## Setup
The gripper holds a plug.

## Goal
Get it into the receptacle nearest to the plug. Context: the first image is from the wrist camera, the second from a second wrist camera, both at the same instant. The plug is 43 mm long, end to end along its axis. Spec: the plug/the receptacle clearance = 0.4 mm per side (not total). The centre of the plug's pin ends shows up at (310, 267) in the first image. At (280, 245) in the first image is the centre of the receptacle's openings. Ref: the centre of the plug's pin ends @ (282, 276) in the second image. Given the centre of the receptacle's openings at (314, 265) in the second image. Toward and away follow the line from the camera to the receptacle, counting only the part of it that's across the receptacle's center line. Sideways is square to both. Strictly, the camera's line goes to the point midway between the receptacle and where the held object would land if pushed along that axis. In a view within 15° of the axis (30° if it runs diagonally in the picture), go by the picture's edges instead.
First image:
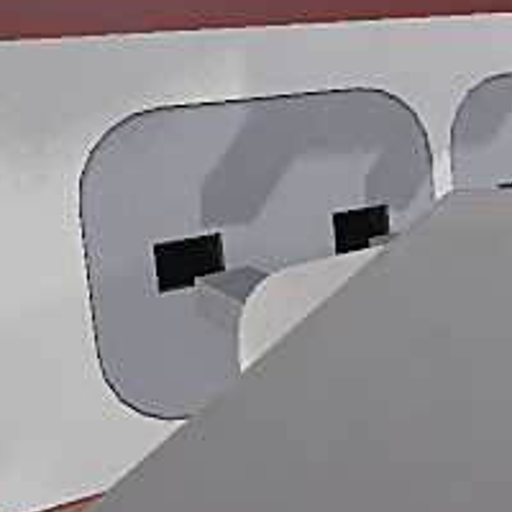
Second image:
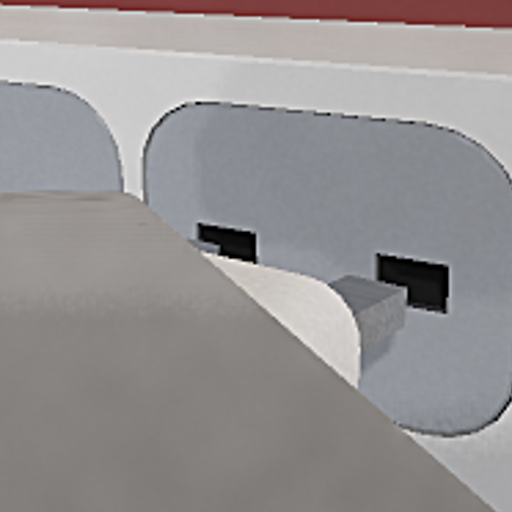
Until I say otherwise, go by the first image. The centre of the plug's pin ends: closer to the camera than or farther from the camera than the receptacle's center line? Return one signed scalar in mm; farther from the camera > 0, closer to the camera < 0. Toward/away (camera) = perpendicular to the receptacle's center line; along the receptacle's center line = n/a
0.7
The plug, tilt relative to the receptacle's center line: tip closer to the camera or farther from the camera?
Closer
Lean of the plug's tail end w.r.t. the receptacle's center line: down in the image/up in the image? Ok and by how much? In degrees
4.9° down
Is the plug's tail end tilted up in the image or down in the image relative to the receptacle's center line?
Down
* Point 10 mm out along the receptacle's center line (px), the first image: (317, 254)
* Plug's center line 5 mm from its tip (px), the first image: (334, 277)
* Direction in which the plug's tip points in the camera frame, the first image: [-0.67, -0.15, 0.72]
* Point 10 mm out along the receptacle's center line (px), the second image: (273, 300)
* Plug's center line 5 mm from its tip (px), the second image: (256, 287)
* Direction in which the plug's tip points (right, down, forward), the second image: [0.67, -0.15, 0.72]
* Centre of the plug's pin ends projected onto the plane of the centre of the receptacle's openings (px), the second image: (313, 250)
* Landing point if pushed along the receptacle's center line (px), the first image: (282, 260)
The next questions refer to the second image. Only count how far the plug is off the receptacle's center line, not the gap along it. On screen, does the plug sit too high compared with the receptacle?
Yes
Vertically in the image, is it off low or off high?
High
